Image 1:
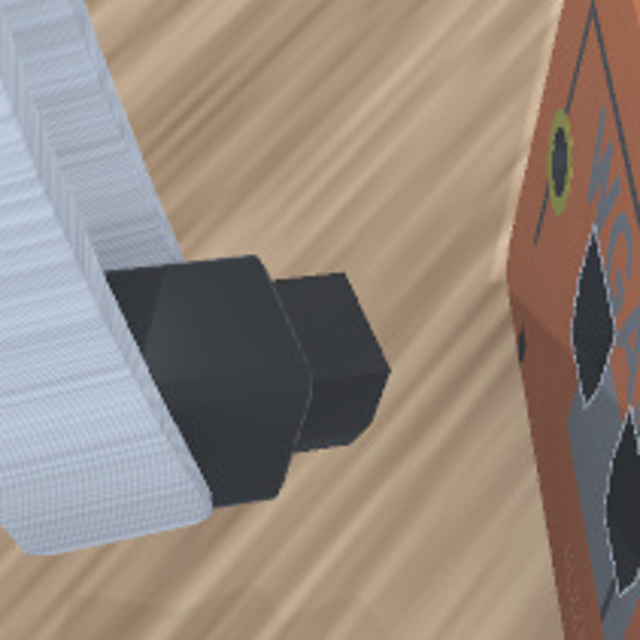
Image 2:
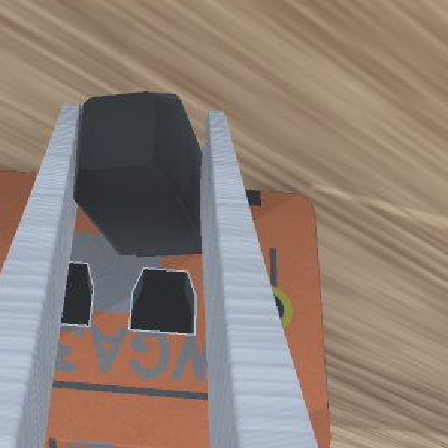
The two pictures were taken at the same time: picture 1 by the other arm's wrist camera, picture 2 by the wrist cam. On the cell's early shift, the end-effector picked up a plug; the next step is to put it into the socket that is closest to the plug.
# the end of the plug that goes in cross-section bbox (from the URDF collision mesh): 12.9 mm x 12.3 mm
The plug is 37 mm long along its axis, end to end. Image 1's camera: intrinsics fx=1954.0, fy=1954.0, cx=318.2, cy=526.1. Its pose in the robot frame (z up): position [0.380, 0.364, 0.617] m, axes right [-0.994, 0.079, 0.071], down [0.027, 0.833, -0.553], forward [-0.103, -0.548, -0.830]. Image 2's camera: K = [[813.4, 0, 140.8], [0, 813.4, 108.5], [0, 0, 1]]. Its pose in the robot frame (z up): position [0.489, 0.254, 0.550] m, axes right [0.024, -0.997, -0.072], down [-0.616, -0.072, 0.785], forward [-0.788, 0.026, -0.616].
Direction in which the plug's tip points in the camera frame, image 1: [0.92, -0.15, 0.36]
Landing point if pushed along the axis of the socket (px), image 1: x=580, y=363
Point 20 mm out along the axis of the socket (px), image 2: x=169, y=253
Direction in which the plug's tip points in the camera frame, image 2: [0.24, 0.49, 0.84]
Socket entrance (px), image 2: x=163, y=300

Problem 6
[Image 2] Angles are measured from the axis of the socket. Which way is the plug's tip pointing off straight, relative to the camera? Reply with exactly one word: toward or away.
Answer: away
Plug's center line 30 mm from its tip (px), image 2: x=129, y=150
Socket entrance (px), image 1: x=591, y=325
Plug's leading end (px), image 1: x=353, y=366
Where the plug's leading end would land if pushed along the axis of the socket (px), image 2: x=164, y=276
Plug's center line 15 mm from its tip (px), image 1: x=203, y=386
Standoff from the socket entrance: 21.8 mm

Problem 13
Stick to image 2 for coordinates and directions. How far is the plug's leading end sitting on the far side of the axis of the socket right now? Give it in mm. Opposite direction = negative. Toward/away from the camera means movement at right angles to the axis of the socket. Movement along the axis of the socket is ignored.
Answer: 5.3

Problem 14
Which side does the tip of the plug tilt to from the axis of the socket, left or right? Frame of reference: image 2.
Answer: Right
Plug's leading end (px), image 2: x=170, y=222
